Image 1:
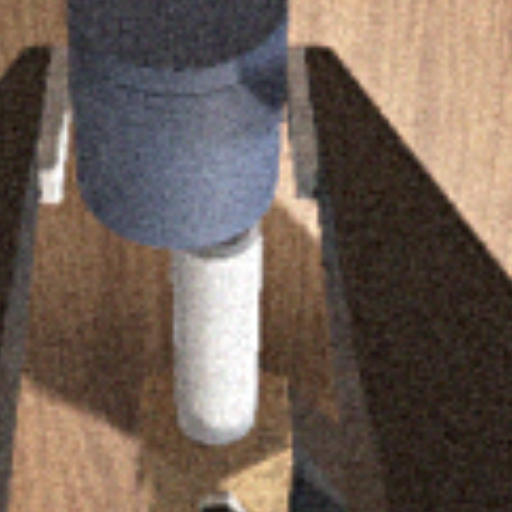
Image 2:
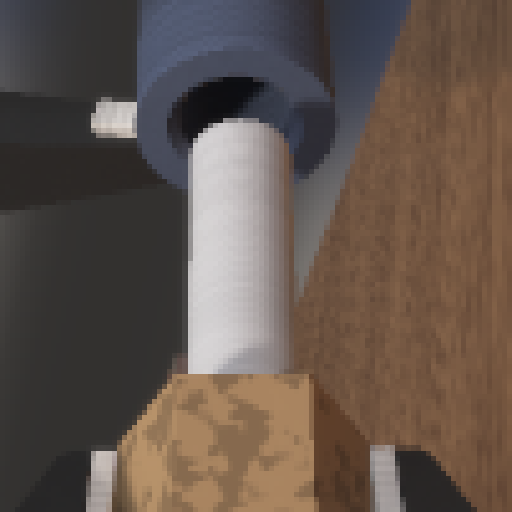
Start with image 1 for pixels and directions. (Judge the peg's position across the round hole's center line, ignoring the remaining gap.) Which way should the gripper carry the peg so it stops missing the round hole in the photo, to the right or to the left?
It should carry it to the left.

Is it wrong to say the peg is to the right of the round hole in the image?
No
